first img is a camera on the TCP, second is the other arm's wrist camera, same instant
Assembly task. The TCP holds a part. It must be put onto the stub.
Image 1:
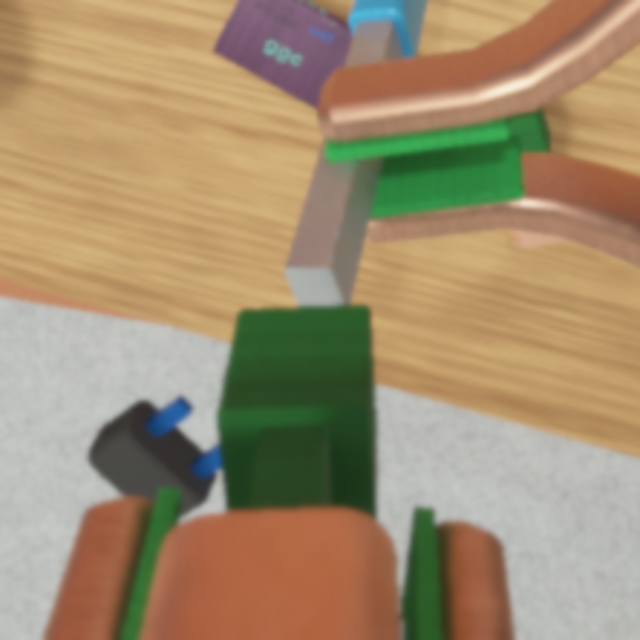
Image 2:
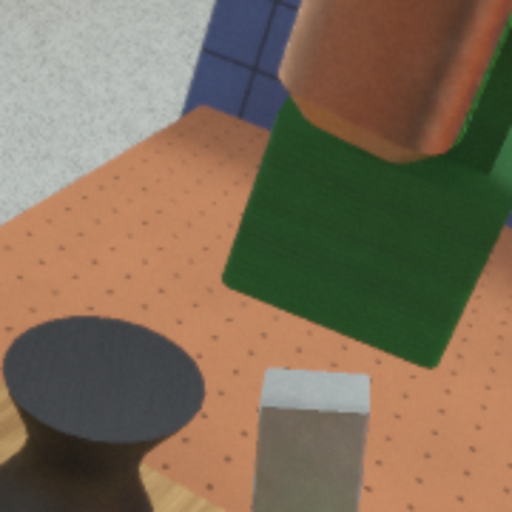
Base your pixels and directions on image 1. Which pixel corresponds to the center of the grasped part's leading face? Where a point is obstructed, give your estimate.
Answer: [309, 372]
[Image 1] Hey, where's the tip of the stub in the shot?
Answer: [316, 293]
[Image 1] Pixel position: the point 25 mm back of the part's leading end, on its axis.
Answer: [285, 616]
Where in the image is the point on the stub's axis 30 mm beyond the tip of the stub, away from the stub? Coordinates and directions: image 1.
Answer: [235, 603]
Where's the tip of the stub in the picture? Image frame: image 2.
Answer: [316, 390]
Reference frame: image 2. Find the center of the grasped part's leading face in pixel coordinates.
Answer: [347, 275]
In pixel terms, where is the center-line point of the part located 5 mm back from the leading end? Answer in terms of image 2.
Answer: [369, 218]
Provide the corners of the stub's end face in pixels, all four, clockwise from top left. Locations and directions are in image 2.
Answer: [266, 367], [370, 374], [370, 413], [259, 406]
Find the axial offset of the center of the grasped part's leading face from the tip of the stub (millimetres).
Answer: 10.2 mm
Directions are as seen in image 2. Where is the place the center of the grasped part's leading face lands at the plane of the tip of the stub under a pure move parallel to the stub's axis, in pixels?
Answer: [334, 406]
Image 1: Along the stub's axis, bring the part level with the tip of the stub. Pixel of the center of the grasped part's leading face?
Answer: [330, 284]
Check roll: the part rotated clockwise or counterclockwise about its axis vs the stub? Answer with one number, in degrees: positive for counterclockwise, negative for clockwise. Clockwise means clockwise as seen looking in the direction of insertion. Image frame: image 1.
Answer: -10
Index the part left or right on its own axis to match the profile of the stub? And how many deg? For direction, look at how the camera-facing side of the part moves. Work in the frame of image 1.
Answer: left, 10 deg
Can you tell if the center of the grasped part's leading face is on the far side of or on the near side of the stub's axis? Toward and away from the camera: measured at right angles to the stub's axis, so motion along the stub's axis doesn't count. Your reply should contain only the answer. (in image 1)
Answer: near side
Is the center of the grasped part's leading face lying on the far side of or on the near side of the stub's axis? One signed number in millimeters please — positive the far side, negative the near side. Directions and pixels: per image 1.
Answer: -2.1
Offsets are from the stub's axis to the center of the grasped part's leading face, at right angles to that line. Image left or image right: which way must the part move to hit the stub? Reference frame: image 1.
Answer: Image left
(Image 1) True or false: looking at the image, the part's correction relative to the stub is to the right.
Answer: False
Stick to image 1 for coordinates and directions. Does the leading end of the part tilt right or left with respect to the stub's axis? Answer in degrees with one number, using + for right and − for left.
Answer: -6
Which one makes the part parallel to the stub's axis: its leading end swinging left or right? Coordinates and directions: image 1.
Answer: right
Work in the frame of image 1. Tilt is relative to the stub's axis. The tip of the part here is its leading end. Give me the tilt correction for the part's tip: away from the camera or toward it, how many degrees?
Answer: Toward the camera, 17°
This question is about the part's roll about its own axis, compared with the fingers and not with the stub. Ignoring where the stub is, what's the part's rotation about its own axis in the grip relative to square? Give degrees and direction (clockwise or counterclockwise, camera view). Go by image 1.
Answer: 8° counterclockwise
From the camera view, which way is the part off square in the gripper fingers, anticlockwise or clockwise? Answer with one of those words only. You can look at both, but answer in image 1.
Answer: anticlockwise
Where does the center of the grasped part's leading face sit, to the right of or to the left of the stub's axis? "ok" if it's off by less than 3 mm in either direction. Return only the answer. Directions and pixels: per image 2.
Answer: ok
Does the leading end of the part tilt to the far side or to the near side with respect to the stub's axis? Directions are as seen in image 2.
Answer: far side
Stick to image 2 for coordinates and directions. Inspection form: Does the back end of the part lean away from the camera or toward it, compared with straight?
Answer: The back end leans 13° toward the camera.
